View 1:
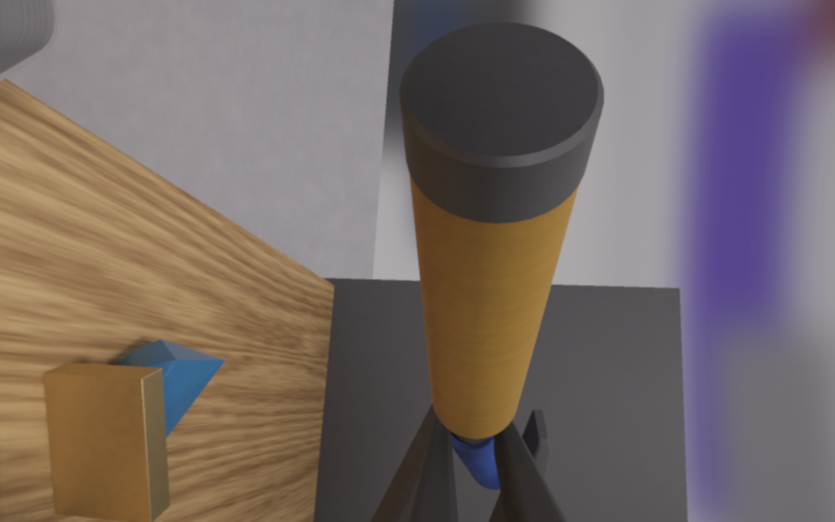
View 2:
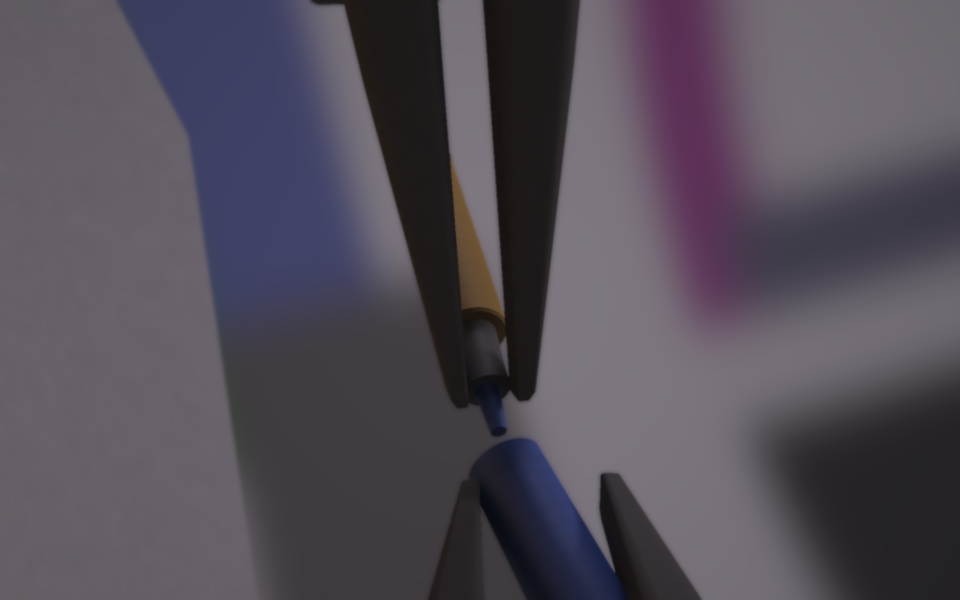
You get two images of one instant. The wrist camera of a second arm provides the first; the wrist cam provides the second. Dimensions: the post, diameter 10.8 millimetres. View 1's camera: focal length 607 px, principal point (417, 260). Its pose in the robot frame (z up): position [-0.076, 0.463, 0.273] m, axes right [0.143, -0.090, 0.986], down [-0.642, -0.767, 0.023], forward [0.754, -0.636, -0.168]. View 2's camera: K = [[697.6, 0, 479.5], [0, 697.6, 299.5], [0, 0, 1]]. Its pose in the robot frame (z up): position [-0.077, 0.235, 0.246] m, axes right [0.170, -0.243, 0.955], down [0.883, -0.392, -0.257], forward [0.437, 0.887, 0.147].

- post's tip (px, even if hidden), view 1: (471, 434)
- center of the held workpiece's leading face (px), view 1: (471, 418)
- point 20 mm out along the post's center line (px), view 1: (469, 455)
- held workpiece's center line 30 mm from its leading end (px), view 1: (489, 453)
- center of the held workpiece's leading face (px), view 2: (503, 463)
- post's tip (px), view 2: (498, 431)
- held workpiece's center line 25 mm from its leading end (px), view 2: (565, 577)
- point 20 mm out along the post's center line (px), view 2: (525, 525)
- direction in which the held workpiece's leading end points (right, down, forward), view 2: [-0.39, -0.61, 0.69]
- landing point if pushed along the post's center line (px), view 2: (499, 446)
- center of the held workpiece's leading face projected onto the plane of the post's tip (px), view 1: (471, 413)

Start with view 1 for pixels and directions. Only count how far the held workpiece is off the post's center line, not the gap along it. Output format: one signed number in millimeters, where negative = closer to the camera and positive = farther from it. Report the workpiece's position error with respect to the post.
5

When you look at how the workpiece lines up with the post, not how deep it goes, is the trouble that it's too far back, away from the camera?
Yes

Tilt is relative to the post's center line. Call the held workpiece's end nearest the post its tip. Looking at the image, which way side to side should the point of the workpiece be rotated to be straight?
Right

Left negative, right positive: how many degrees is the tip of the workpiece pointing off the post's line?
-11°
